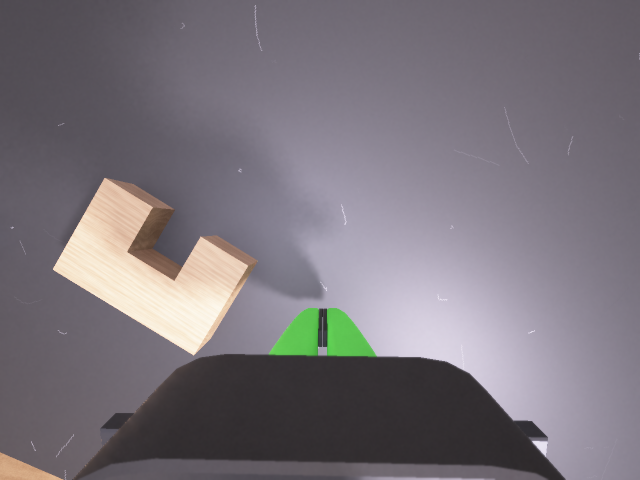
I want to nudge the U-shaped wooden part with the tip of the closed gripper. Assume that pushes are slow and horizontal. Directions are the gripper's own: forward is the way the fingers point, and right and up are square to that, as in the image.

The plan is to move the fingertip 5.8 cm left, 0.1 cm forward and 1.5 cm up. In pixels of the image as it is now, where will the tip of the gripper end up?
(214, 285)

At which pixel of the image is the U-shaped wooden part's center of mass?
(159, 269)

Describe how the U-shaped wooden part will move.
It slides along with almost no turn.

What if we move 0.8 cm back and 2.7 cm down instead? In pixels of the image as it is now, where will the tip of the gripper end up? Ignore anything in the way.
(322, 371)

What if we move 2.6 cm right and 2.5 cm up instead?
(374, 269)
